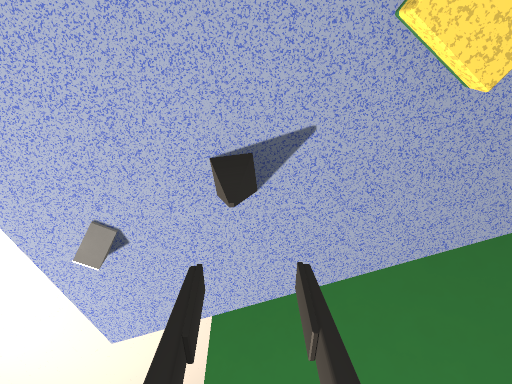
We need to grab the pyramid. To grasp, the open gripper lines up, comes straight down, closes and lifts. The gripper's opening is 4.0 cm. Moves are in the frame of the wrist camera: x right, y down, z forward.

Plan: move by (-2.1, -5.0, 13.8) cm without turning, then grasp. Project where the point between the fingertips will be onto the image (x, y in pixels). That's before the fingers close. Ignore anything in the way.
(229, 177)

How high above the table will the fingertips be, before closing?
4.4 cm

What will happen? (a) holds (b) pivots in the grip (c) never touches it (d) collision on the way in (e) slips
c
